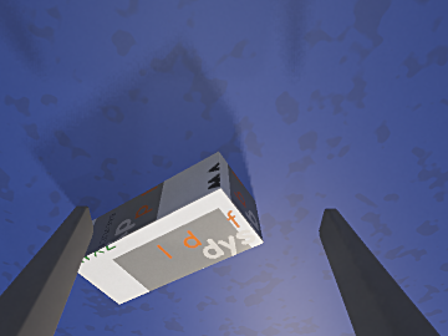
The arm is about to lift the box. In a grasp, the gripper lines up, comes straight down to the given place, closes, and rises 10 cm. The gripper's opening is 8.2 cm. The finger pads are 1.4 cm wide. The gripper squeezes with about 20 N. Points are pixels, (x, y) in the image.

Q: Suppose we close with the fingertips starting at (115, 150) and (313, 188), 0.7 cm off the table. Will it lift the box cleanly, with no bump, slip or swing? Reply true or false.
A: false
